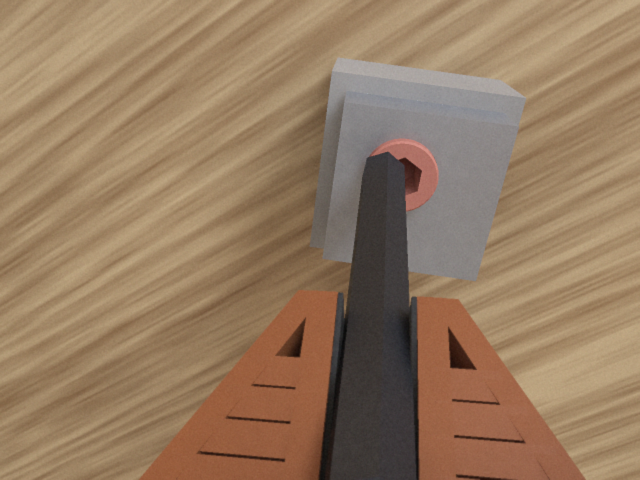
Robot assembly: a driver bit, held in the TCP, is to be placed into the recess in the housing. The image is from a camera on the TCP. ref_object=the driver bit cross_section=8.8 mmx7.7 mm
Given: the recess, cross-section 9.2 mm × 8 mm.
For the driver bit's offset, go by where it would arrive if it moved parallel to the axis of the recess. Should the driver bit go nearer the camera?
No
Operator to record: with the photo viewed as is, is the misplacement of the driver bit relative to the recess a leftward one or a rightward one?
Leftward
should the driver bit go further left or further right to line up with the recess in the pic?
further right
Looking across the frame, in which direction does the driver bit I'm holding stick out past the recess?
To the left.
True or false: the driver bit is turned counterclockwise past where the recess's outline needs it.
False
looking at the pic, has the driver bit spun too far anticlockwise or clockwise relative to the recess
clockwise
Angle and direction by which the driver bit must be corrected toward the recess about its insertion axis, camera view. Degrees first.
3° counterclockwise
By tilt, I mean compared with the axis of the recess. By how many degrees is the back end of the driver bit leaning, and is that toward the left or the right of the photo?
3°, toward the left.
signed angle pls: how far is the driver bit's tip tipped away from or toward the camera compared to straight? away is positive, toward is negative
-5°
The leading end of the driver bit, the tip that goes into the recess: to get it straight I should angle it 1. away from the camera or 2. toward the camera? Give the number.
1
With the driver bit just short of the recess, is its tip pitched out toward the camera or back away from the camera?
Out toward the camera
